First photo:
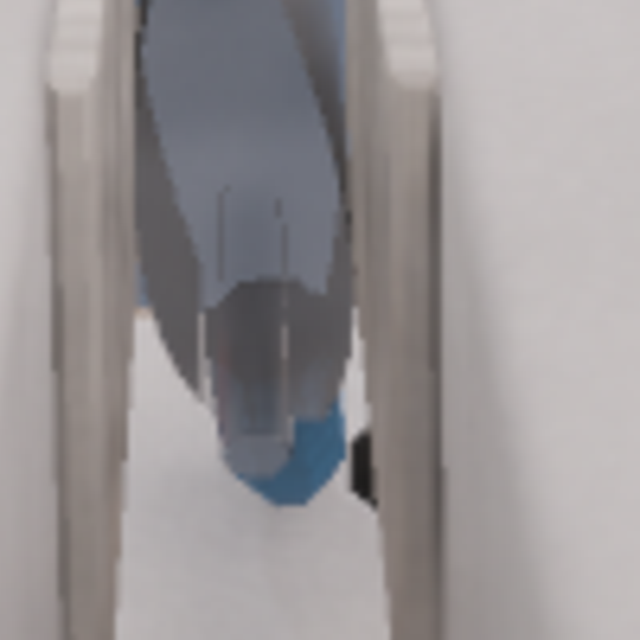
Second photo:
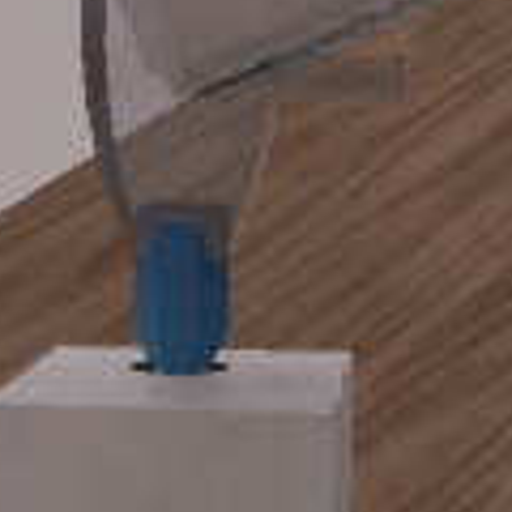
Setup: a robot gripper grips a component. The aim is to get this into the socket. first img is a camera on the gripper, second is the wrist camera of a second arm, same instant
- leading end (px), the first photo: (289, 476)
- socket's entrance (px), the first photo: (417, 463)
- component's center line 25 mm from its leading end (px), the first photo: (234, 94)
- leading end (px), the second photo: (181, 370)
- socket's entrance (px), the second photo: (179, 366)
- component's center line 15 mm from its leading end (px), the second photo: (185, 131)
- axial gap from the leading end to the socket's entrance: 0.7 mm
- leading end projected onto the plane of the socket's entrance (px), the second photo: (181, 380)
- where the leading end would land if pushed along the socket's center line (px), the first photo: (290, 485)
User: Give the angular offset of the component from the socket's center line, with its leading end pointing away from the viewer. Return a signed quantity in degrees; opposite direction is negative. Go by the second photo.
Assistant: 3
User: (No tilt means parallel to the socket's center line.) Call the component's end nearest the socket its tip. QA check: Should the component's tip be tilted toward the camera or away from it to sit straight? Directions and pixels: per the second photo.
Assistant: The tip should be tilted 3° toward the camera.
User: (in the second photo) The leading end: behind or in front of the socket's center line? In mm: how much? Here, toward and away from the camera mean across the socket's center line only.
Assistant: in front, 6.1 mm
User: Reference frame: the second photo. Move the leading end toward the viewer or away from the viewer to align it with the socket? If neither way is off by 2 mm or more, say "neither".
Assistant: away
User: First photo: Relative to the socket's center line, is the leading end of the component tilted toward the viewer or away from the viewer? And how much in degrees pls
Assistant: away, 1°
